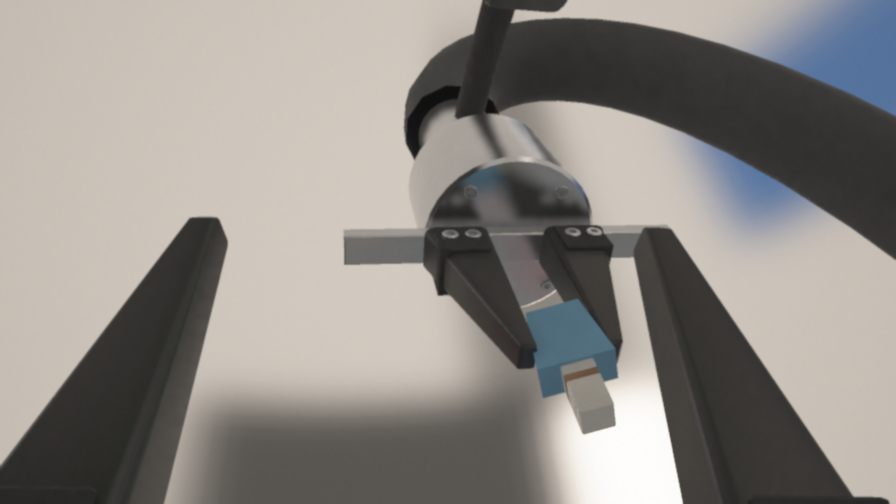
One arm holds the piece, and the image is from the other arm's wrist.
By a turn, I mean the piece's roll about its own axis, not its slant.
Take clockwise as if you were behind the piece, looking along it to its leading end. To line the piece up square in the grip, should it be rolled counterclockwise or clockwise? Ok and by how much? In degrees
Counterclockwise, 17°
